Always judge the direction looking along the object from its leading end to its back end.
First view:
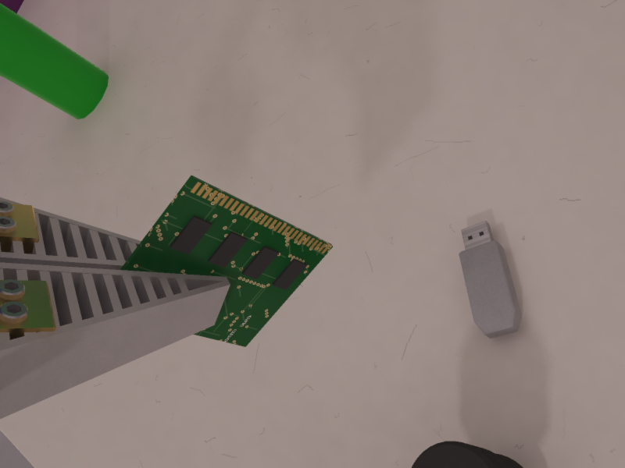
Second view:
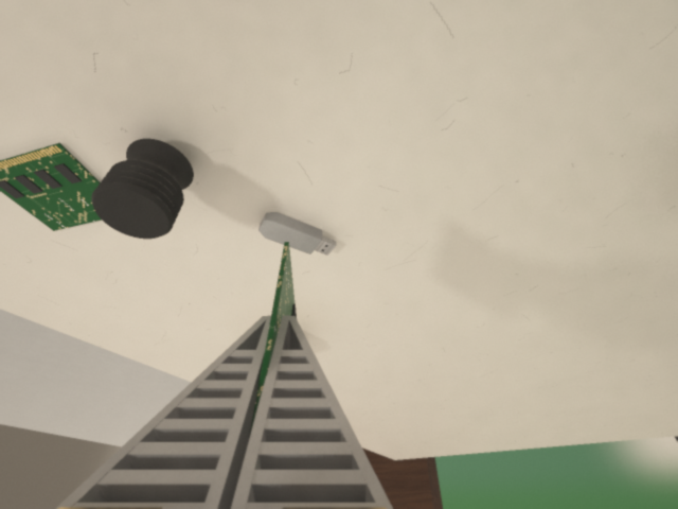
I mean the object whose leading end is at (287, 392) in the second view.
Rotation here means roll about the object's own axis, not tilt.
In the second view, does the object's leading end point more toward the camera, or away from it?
away

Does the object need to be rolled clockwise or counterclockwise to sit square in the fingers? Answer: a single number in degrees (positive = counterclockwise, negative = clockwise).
-0.5
